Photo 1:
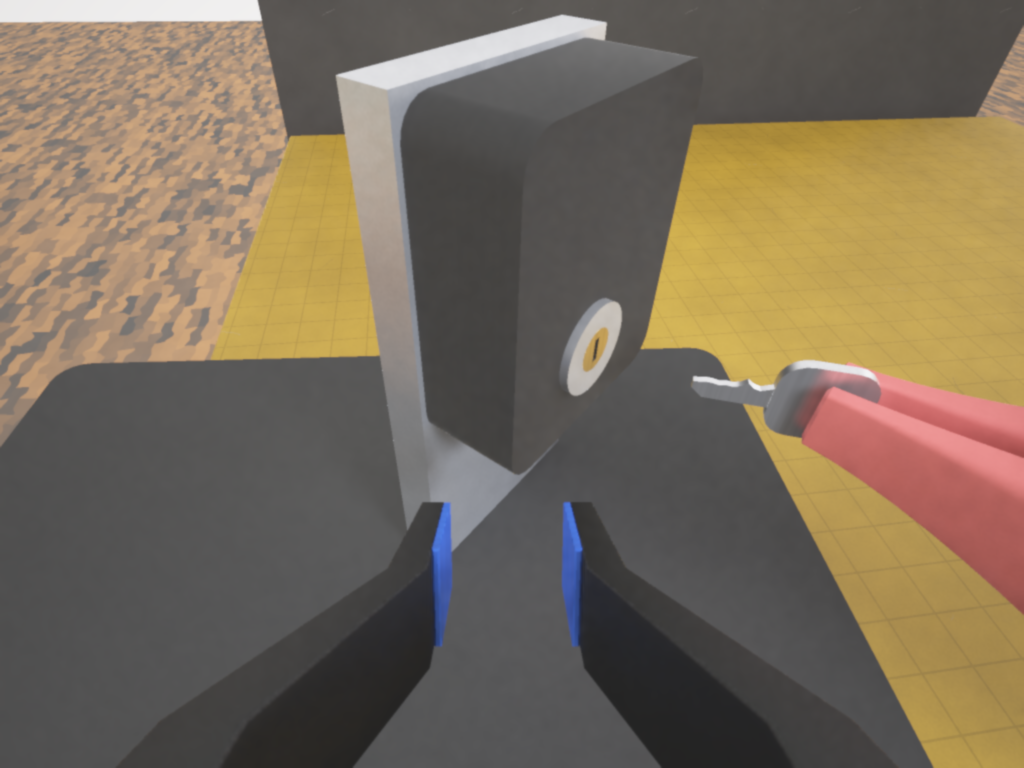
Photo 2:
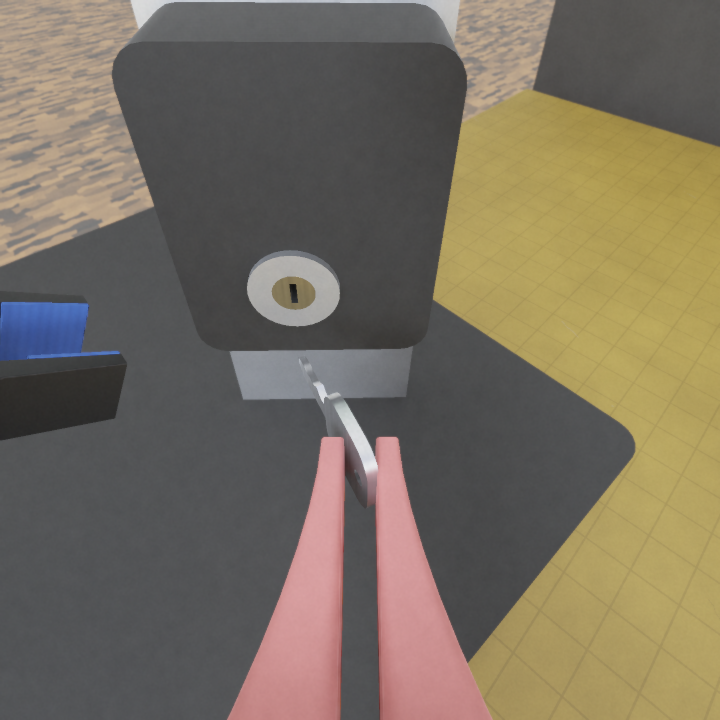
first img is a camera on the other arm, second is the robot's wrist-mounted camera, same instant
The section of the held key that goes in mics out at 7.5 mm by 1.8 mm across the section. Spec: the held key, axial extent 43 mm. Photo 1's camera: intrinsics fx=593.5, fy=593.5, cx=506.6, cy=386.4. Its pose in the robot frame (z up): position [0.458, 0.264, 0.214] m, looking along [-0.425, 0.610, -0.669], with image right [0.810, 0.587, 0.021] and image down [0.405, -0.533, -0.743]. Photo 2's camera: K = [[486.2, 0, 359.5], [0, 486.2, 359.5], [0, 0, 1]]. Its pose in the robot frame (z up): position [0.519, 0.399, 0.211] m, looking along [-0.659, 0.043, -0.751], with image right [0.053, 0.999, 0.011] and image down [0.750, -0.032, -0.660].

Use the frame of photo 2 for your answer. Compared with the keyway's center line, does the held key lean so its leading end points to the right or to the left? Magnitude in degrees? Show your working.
Leading end at (301, 358)
30 mm back along its center line: (347, 445)
If it were straight, that would be at (295, 456)
The difference has a component of 51.6 px to the right
At about 4.3 px/mm, that's 51.6 / 4.3 = 12.0 mm
Its rear end leans asin(12.0 / 30) = 24° that way, so its leading end points to the left
Answer: Left, 24°
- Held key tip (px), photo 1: (692, 382)
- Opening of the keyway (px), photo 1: (595, 349)
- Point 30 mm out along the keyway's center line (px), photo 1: (696, 395)
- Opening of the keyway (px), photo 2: (293, 293)
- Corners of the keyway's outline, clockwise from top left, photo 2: (289, 283), (296, 283), (298, 302), (291, 303)
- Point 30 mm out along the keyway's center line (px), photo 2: (286, 367)
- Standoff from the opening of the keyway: 27.2 mm
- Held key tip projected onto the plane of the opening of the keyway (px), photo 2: (306, 292)
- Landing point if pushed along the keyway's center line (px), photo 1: (602, 342)
